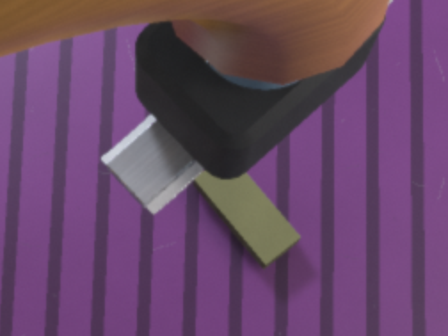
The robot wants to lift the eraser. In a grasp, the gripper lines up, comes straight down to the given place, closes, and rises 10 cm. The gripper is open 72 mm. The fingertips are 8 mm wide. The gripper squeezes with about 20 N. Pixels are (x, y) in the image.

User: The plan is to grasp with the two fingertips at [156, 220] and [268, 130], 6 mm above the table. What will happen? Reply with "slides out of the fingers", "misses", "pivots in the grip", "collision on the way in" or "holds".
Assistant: holds
